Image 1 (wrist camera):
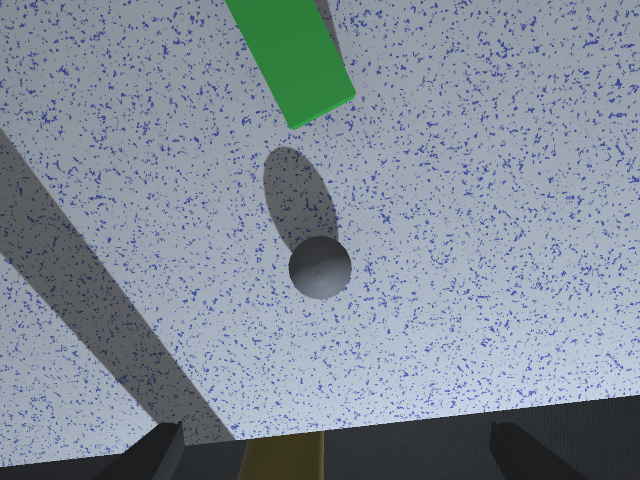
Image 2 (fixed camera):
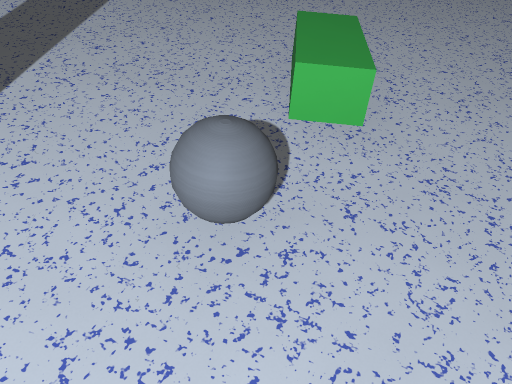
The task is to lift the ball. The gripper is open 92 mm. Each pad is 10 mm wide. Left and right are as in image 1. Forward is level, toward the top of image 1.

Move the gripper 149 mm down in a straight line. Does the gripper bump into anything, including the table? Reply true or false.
false
